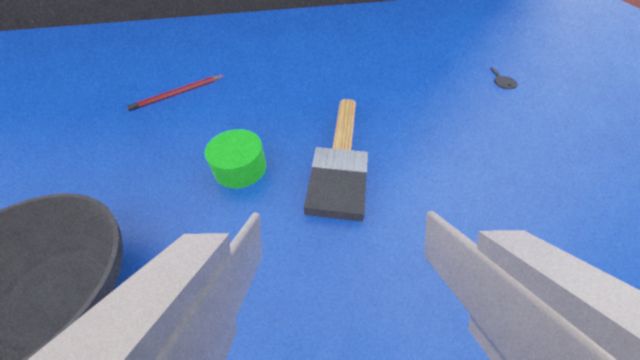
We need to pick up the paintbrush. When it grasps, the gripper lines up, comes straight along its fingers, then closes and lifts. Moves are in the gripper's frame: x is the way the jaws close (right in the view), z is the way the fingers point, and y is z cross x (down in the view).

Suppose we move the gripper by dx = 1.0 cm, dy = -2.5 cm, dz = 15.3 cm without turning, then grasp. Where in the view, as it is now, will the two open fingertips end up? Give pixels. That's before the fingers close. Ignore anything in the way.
[303, 150] and [379, 150]

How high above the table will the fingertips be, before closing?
1.4 cm

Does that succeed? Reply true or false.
true
